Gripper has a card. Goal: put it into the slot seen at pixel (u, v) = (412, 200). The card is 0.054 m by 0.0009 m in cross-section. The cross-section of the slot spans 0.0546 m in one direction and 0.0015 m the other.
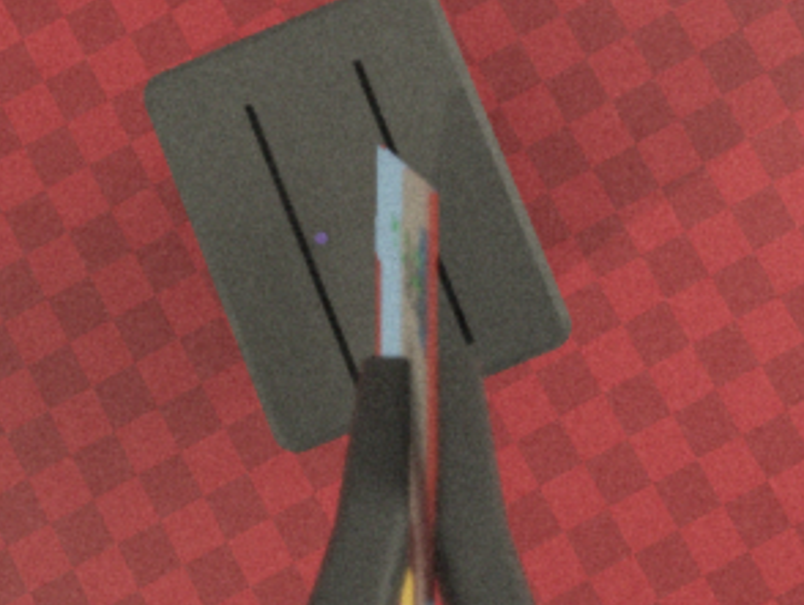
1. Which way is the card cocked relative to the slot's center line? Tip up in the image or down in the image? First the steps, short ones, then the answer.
Tip at (378, 300)
50 mm back along its center line: (402, 373)
If it were straight, that would be at (347, 332)
The difference has a component of 41.4 px down in the image
At about 7.79 px/mm, that's 41.4 / 7.79 = 5.3 mm
Its back end leans asin(5.3 / 50) = 6° that way, so its tip points up in the image
Answer: up

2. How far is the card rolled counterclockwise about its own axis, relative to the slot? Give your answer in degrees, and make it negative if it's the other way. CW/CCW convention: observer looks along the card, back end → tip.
-22

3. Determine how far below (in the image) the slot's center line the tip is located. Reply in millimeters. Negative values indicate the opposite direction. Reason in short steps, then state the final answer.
Tip at (378, 300), slot at (412, 200)
Gap along the axis ≈ 5.5 mm
Pushed straight in, it lands at (381, 297)
Its miss has a component of 97.2 px down in the image
Scale that way ≈ 5.64 px/mm
Offset = 97.2 / 5.64 = 17.2 mm
Answer: 17.2

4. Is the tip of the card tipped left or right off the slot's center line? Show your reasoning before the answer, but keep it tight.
Tip at (378, 300)
50 mm back along its center line: (402, 373)
If it were straight, that would be at (347, 332)
The difference has a component of 53.7 px right
At about 7.67 px/mm, that's 53.7 / 7.67 = 7.0 mm
Its back end leans asin(7.0 / 50) = 8° that way, so its tip points left
Answer: left

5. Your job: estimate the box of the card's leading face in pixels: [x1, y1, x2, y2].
[375, 152, 382, 446]

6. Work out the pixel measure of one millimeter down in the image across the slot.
5.6

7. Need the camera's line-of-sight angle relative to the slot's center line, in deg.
3°

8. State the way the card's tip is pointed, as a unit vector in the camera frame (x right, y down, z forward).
[-0.10, -0.03, 0.99]

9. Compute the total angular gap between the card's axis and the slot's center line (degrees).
10°
